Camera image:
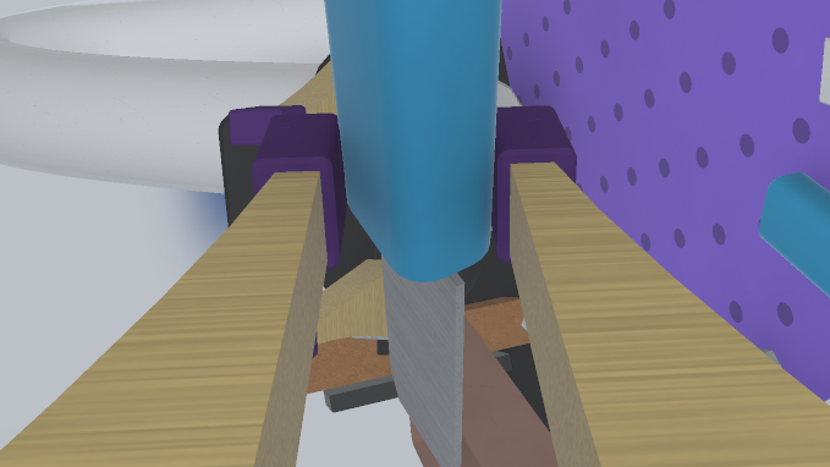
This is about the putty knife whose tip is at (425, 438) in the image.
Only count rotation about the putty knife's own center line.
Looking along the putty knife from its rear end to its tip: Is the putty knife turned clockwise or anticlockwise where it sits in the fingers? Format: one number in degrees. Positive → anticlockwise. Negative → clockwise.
28
